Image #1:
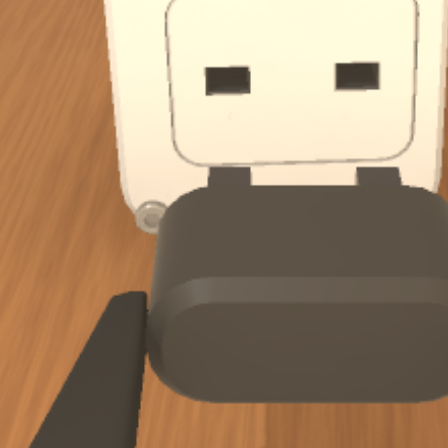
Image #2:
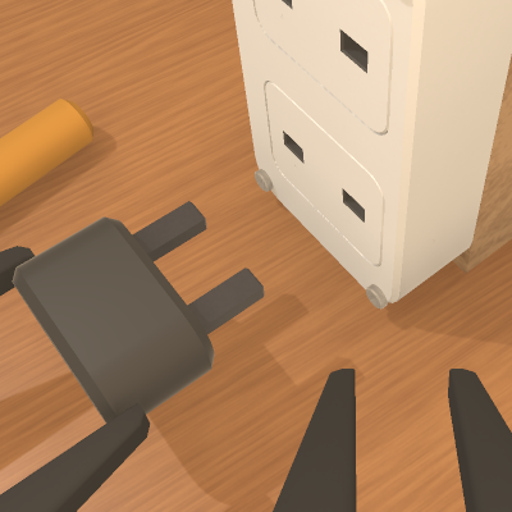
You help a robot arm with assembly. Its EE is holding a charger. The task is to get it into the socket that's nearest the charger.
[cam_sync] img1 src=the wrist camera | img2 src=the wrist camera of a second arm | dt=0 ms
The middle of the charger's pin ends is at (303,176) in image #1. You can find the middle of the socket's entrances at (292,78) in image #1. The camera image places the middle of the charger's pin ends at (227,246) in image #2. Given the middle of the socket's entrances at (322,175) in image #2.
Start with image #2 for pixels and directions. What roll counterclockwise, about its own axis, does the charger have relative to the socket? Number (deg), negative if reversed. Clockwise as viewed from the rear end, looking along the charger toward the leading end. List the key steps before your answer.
Across its leading end, its midline runs from (191,204) to (265,291)
Matched to the socket, that would run from (192,206) to (265,290)
So it's rolled about 2° clockwise
Answer: -2
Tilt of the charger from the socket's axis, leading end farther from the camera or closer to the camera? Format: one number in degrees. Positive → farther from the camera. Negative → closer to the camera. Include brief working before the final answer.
If it were straight, the charger would be seen about 77° from end-on
It's seen about 77° from end-on
Its rear end leans 77 - 77 = 0°
Answer: 0
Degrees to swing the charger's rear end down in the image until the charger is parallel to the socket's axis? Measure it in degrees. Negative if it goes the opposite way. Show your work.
Leading end at (227,246)
30 mm back along its center line: (106,323)
If it were straight, that would be at (107,324)
The difference has a component of 1.7 px up in the image
At about 4.85 px/mm, that's 1.7 / 4.85 = 0.4 mm
Its rear end leans asin(0.4 / 30) = 1° that way, so its leading end points down in the image
Answer: 1
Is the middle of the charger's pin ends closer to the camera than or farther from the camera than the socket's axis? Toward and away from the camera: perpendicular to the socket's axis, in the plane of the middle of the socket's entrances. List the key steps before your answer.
Image #2: leading end at (227,246), socket at (322,175)
Image #1: leading end at (303,176), socket at (292,78)
Let g be the gap along the axis, d the offset away from image #2's camera, and s the offset downward in image #2
s ≈ 1.8 mm
In image #2 it looks 26.0 mm out along the axis: 0.93 g + 0.37 d = 26.0
In image #1 it looks 0.0 mm across the axis (right is positive): -0.6 d + 0.8 s = 0.0
Solving: g = 27.0 mm, d = 2.4 mm
Answer: farther
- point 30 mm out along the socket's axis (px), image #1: (302,169)
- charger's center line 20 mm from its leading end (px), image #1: (309,253)
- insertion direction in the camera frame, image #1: [-0.01, -0.45, 0.89]
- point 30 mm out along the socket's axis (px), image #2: (213,245)
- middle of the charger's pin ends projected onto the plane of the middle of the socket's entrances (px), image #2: (323,184)
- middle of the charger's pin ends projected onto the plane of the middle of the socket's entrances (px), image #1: (294,94)
